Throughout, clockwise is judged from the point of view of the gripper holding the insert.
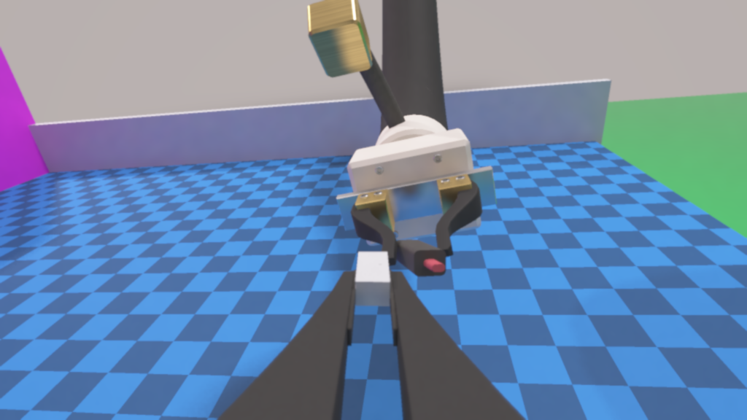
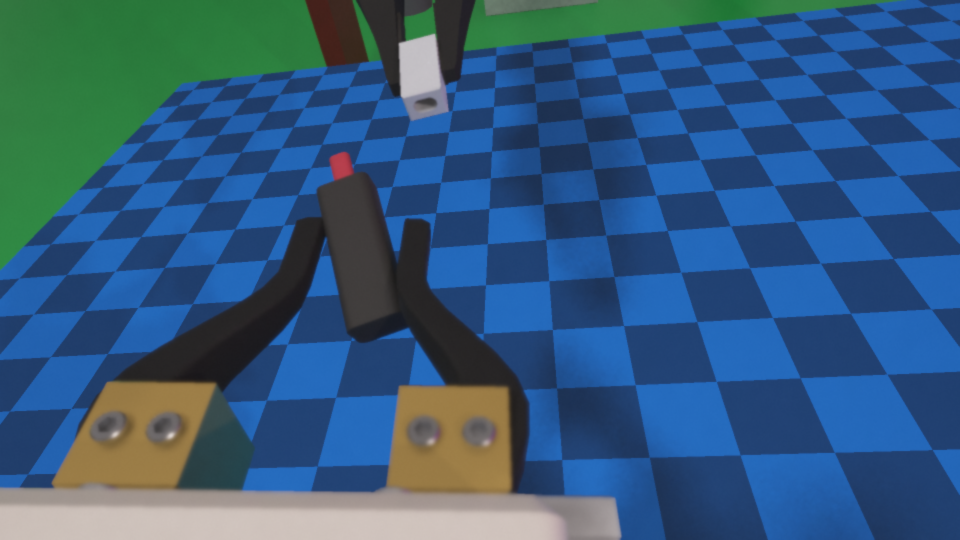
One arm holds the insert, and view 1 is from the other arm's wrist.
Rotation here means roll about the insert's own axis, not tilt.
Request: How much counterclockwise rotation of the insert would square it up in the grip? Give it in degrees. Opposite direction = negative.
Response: -10
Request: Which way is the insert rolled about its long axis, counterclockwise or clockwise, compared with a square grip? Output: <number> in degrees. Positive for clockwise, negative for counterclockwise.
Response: -10
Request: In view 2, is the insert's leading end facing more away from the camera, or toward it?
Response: Away
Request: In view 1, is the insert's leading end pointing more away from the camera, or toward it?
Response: Toward
